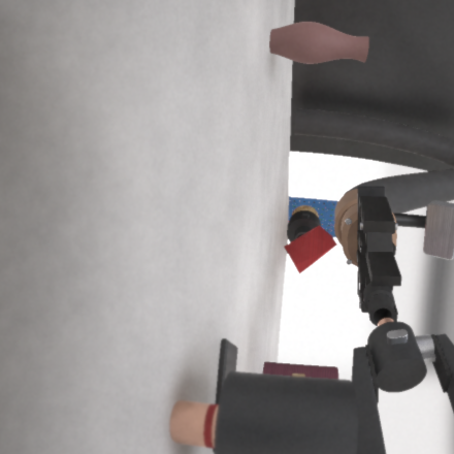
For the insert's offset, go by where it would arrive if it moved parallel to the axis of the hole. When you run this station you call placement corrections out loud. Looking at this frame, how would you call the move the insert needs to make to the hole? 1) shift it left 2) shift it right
1
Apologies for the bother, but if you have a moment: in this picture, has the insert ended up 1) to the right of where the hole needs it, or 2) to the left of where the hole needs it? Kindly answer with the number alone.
1
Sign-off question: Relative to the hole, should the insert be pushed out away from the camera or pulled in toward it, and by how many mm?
Out away from the camera, 3 mm
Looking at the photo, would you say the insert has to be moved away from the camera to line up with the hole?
Yes
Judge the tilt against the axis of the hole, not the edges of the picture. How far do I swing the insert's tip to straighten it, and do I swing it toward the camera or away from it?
8.7°, away from the camera
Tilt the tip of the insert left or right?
Right
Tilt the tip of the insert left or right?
Right
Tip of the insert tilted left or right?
Left
